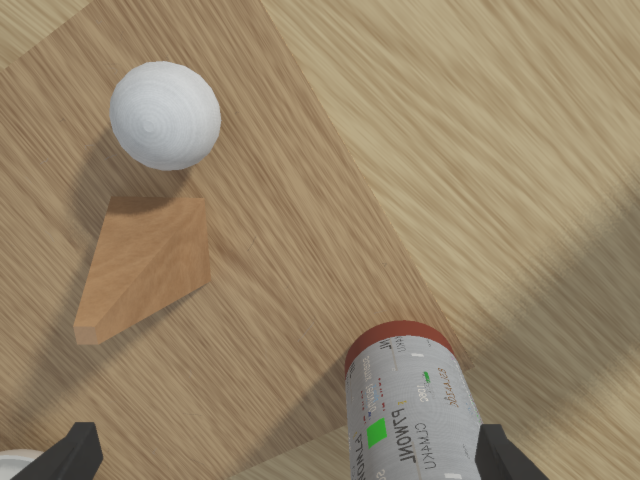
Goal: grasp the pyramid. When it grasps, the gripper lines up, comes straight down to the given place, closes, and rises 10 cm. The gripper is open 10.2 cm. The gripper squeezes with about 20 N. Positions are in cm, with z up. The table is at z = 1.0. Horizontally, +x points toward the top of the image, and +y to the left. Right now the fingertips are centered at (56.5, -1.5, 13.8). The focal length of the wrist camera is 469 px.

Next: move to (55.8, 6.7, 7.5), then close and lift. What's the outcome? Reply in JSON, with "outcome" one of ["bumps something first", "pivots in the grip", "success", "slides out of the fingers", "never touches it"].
{"outcome": "success"}

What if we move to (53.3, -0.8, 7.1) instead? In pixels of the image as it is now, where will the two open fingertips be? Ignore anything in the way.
(165, 373) and (403, 374)

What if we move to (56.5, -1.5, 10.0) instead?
(148, 353) and (443, 354)

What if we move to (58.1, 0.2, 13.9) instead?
(19, 396) and (416, 398)

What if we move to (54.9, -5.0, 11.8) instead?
(242, 430) and (558, 432)

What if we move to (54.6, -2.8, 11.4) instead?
(180, 426) and (486, 428)

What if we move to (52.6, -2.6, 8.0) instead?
(203, 402) and (448, 403)
